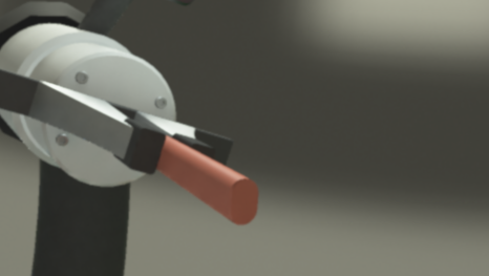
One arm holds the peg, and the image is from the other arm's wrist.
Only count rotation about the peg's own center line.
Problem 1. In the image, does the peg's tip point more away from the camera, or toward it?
Toward
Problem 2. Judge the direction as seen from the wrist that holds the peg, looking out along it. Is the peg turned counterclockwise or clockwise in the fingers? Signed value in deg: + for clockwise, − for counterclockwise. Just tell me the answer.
15
